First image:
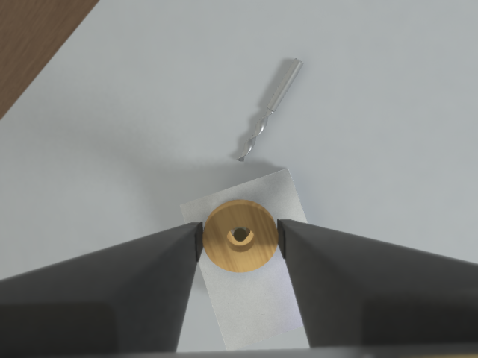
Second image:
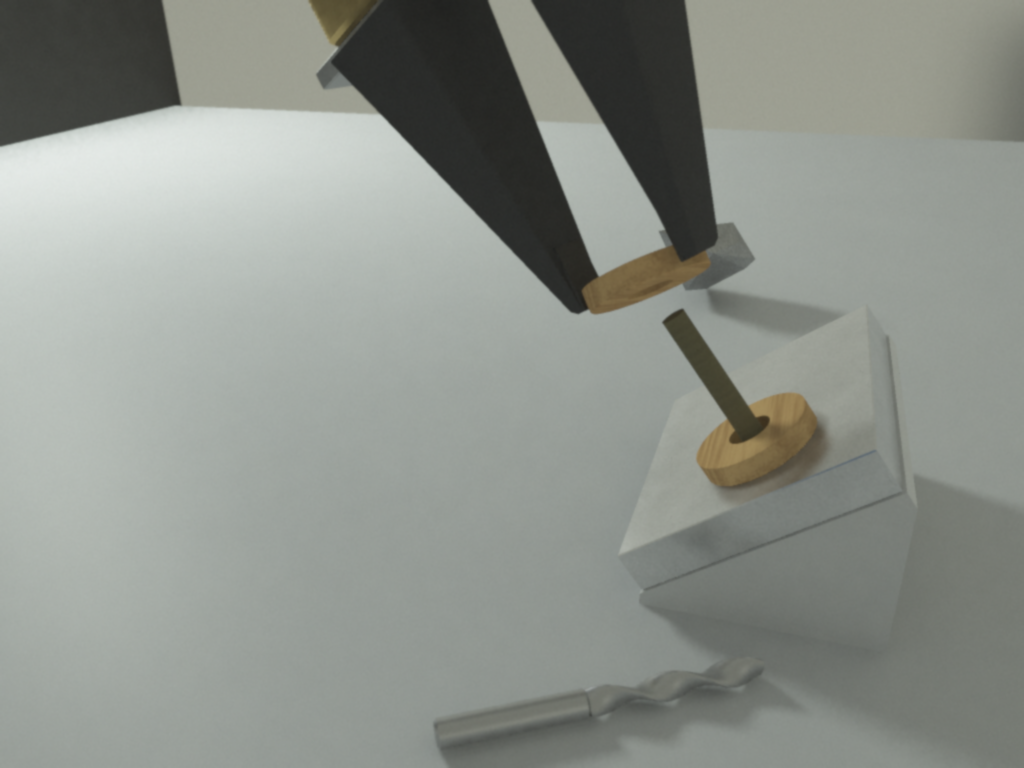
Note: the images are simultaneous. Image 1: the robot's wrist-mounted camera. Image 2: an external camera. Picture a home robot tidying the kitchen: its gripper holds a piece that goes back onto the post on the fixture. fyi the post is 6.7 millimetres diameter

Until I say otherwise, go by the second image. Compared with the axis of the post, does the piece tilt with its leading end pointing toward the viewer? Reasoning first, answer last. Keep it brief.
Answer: If it were straight, the piece would be seen about 79° from end-on
It's seen about 97° from end-on
Its back end leans 97 - 79 = 18° away from the viewer, so its leading end points toward the viewer
Answer: Yes
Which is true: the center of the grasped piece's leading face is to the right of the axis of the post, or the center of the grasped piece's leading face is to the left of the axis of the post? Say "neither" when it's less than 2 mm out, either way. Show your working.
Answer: Leading end at (650, 289), post at (672, 315)
Gap along the axis ≈ 9.5 mm
Pushed straight on, it lands at (670, 319)
Its miss has a component of 4.0 px to the left
Scale that way ≈ 3.85 px/mm
Offset = 4.0 / 3.85 = 1.0 mm
Answer: neither
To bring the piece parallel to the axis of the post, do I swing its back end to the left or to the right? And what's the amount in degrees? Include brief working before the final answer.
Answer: Leading end at (650, 289)
10 mm back along its center line: (636, 254)
If it were straight, that would be at (629, 258)
The difference has a component of 7.8 px to the right
At about 3.9 px/mm, that's 7.8 / 3.9 = 2.0 mm
Its back end leans asin(2.0 / 10) = 12° that way, so its leading end points to the left
Answer: 12° left
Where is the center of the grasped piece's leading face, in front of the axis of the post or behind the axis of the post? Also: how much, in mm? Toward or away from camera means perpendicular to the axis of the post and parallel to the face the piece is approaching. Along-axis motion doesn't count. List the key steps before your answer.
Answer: Leading end at (650, 289), post at (672, 315)
Gap along the axis ≈ 9.5 mm
Pushed straight on, it lands at (670, 319)
Its miss has a component of 1.1 px toward the viewer
Scale that way ≈ 0.85 px/mm
Offset = 1.1 / 0.85 = 1.3 mm
Answer: 1.3 mm in front
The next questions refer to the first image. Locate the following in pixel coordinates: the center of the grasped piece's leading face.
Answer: (240, 233)
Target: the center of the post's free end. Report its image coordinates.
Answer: (240, 234)
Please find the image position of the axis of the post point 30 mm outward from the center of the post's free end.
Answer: (239, 241)
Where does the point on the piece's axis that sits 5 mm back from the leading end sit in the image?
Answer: (240, 238)
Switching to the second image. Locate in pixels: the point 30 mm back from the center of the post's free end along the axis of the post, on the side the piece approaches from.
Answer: (609, 222)
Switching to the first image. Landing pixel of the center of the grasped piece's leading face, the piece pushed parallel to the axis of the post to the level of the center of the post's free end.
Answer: (240, 231)
